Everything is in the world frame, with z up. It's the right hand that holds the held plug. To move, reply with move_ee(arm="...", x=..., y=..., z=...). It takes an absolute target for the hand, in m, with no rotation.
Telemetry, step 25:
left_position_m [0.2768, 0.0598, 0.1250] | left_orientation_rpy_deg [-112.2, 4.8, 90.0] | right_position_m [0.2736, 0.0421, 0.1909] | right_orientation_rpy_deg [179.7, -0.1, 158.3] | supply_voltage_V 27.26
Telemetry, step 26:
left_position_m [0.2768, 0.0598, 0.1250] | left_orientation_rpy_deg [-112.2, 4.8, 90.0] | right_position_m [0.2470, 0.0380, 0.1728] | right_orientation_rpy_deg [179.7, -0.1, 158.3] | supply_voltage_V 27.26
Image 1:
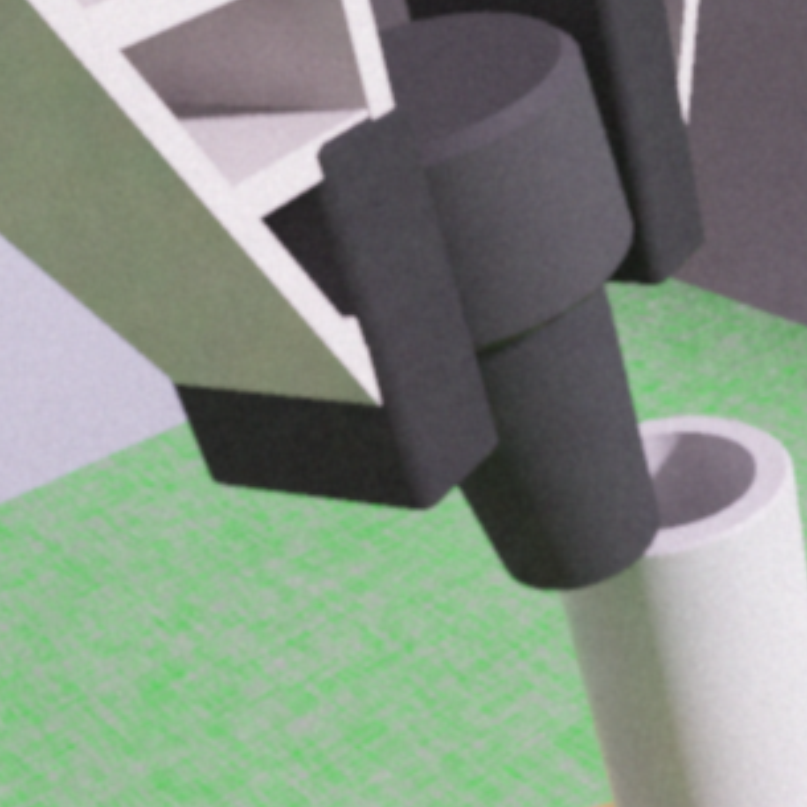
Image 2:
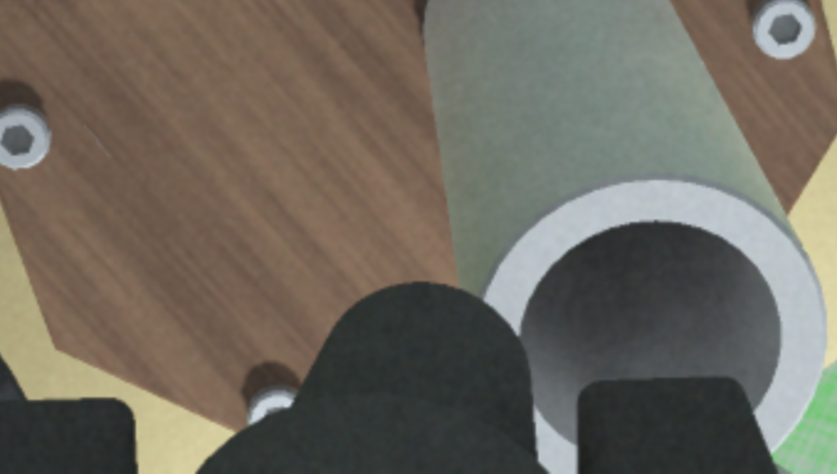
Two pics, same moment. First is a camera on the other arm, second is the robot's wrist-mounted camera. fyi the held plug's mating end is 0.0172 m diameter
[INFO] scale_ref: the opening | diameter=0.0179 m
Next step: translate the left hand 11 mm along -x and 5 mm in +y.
move_ee(arm="left", x=0.2658, y=0.0648, z=0.1250)
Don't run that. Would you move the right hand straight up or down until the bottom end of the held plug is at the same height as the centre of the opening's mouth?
move_ee(arm="right", x=0.2470, y=0.0380, z=0.1690)
